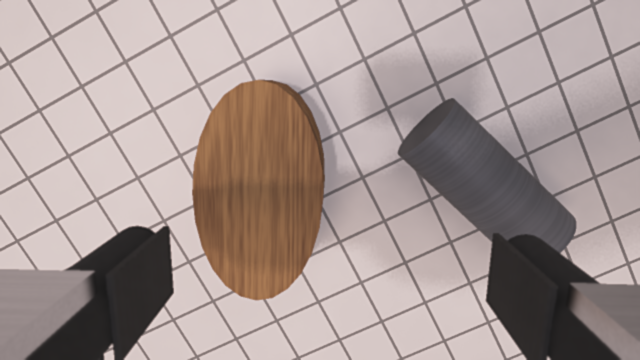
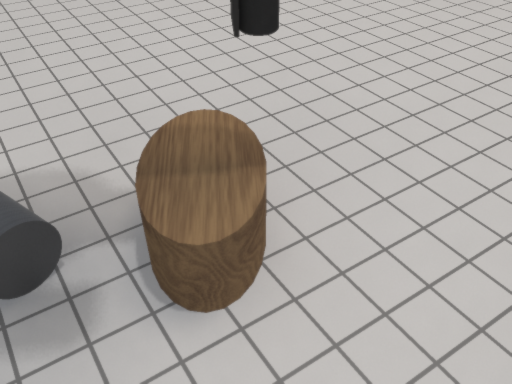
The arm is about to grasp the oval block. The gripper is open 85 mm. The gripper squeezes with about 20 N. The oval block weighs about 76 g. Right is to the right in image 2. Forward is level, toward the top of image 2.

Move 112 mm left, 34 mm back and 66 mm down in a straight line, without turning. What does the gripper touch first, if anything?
The plastic rod
